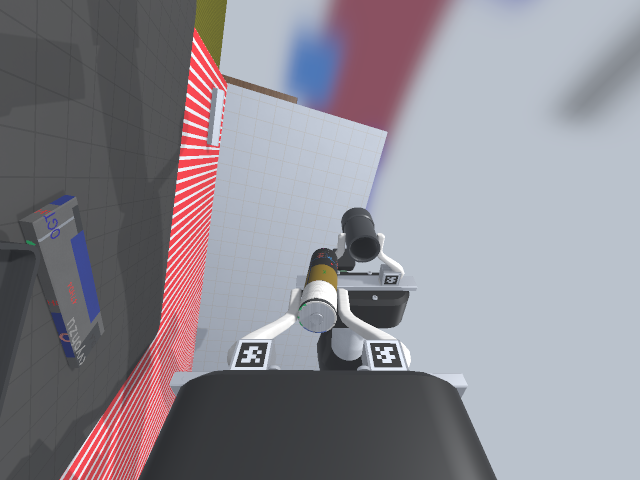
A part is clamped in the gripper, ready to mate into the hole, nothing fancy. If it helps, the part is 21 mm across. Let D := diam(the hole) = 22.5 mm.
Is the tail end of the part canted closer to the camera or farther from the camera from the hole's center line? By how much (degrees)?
closer, 10°
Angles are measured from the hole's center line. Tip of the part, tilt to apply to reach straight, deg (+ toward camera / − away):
10°
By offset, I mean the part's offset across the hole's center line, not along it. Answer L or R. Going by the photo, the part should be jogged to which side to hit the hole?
R
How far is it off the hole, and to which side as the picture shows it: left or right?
32.4 mm to the left
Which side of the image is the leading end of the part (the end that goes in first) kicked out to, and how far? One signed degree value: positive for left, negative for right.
-3°
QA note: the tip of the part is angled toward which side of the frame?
Right
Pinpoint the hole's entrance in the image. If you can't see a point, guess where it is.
(363, 249)
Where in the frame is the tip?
(324, 259)
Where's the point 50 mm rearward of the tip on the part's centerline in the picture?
(319, 296)
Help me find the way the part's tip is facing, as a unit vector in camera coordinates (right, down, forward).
[0.07, -0.37, 0.93]
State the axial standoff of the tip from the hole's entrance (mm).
12.7 mm
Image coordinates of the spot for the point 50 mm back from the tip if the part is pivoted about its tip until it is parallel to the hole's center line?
(325, 307)
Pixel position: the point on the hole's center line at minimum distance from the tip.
(366, 258)
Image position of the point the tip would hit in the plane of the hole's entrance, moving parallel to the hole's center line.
(324, 250)
